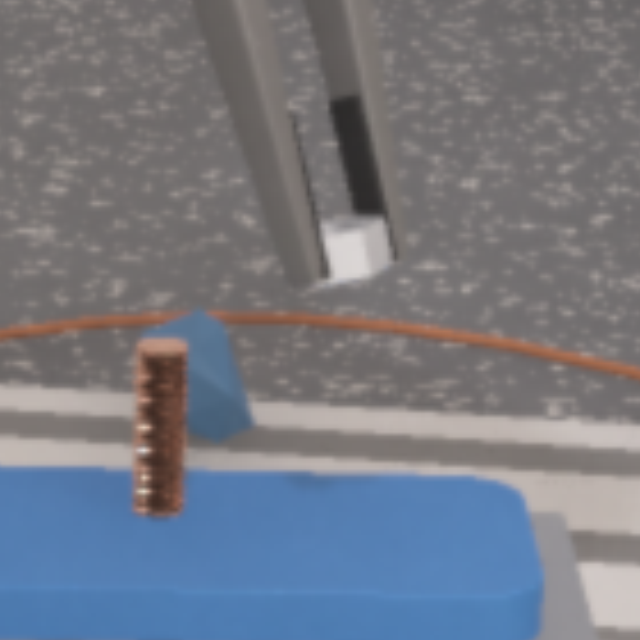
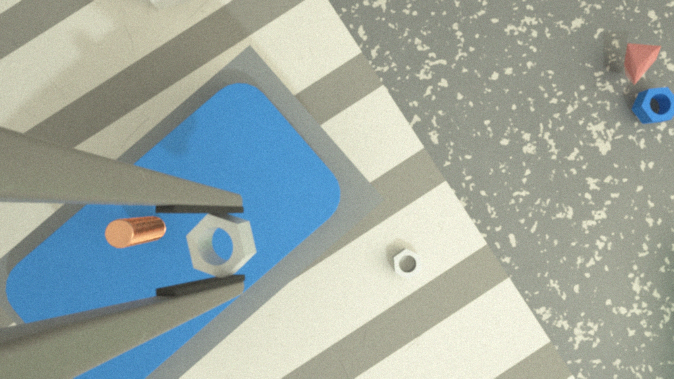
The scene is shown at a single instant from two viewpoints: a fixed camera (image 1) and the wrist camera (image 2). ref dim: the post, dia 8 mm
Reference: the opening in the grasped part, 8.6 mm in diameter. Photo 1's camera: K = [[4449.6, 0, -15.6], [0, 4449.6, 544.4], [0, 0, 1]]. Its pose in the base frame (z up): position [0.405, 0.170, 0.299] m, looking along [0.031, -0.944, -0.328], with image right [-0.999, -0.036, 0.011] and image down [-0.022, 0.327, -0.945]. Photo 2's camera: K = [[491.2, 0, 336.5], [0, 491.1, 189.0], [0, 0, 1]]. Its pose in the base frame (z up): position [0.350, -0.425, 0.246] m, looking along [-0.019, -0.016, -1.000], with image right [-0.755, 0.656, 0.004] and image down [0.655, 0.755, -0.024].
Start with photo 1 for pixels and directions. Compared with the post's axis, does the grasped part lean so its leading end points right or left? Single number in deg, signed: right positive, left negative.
12
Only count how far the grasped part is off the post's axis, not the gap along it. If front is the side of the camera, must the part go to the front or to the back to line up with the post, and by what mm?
To the back, 22 mm.
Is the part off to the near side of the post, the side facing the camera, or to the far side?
near
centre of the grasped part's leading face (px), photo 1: (341, 275)
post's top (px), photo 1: (162, 344)
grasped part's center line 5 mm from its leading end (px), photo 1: (334, 241)
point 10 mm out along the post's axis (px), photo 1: (163, 278)
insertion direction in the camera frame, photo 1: [-0.01, 0.94, 0.33]
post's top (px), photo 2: (118, 233)
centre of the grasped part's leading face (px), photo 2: (228, 242)
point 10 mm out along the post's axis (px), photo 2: (101, 236)
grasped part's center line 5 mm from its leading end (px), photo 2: (218, 245)
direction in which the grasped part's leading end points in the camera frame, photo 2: [0.22, -0.04, 0.97]
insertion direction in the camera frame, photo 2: [0.00, 0.02, 1.00]
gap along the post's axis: 17 mm
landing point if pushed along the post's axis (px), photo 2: (242, 236)
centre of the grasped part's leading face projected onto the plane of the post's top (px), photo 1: (336, 393)
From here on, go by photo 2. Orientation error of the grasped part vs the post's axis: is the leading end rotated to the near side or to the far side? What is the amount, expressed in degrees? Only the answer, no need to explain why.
14° to the near side
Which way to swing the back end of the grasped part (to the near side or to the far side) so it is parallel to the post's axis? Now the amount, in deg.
14° to the near side
